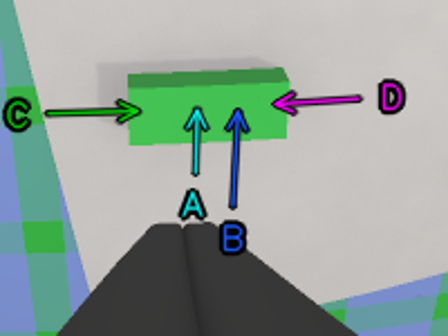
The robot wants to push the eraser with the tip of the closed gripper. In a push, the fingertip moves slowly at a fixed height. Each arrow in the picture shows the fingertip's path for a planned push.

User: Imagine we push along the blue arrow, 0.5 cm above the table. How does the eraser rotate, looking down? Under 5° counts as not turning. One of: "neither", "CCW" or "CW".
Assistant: CCW
